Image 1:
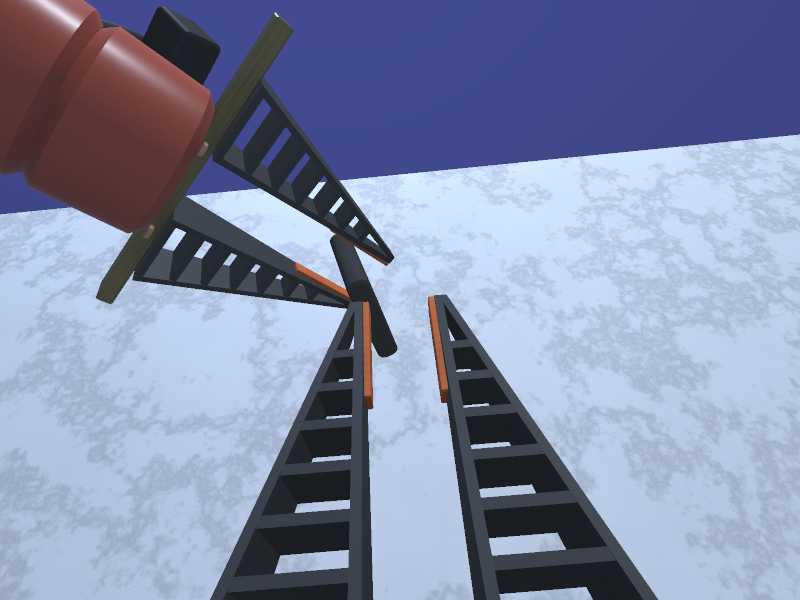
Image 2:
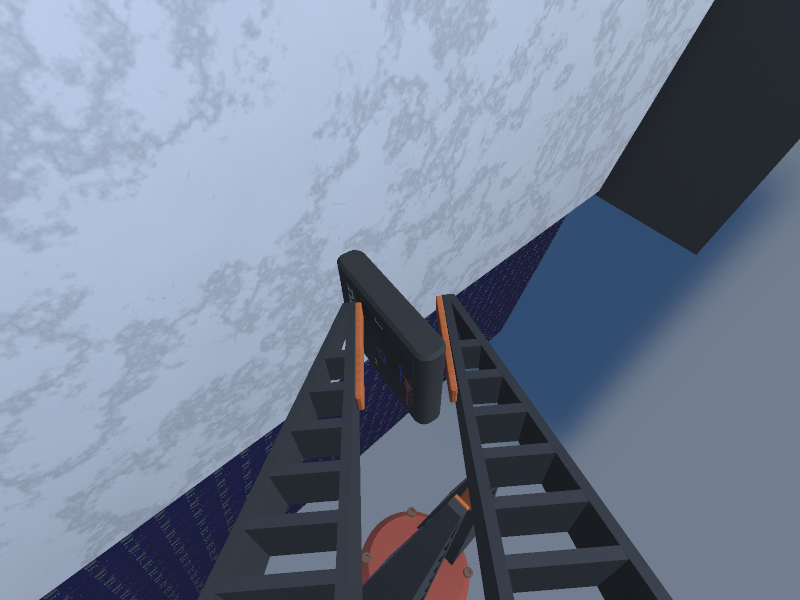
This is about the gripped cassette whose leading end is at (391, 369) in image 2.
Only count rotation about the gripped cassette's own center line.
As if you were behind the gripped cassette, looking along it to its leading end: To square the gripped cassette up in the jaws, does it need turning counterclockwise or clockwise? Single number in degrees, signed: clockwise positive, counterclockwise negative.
30.2
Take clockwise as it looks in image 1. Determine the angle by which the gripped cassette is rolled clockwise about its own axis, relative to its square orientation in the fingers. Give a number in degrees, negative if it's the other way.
30.2
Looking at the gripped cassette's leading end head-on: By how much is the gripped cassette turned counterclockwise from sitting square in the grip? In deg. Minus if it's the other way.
-30.2
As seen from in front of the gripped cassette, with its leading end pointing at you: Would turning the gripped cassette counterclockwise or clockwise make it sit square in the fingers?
counterclockwise
